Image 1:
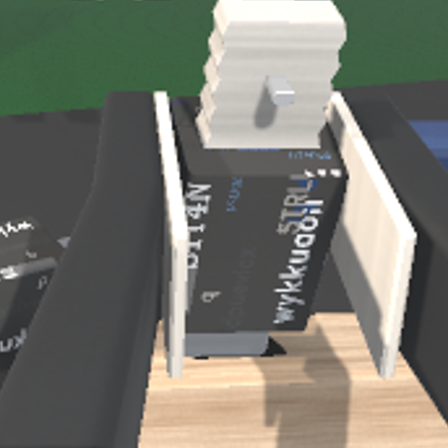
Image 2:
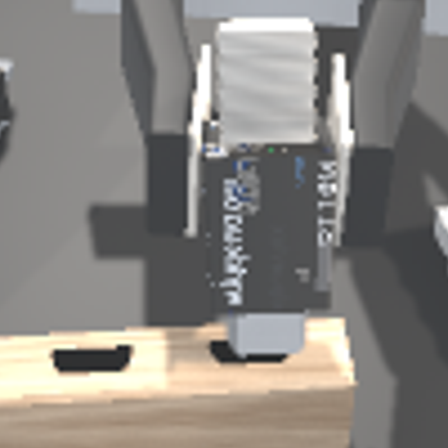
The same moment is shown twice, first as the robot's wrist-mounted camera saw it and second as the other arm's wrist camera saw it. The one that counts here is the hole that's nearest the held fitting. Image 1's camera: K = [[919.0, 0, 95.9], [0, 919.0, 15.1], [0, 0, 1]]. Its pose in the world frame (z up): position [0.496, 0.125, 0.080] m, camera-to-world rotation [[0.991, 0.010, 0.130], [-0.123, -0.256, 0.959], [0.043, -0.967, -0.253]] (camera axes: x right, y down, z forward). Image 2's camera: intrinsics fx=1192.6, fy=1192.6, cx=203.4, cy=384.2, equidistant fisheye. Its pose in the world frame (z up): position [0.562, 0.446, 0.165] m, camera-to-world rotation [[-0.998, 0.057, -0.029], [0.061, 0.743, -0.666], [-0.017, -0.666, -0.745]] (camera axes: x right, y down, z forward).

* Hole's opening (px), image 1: x=234, y=345
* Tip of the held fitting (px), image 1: x=215, y=341
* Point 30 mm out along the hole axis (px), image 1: x=248, y=197
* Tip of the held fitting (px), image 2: x=268, y=346
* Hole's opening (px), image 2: x=251, y=350
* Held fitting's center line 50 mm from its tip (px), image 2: x=266, y=127
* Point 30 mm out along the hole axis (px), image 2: x=252, y=246
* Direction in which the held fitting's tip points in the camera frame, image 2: [0.03, 0.84, 0.55]
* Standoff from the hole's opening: 0.001 m
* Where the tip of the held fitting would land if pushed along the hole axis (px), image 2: x=268, y=349
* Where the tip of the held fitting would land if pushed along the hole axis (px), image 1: x=215, y=346

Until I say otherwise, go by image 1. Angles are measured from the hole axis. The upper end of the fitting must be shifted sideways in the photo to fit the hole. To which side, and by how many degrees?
Left, 5°

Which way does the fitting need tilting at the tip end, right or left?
Right

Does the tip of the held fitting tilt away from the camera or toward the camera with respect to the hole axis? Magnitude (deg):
Away, 14°

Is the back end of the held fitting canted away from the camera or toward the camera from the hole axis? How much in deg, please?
Toward, 14°

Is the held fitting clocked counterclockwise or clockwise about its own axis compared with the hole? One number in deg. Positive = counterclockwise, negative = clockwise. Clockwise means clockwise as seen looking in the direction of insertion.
-1
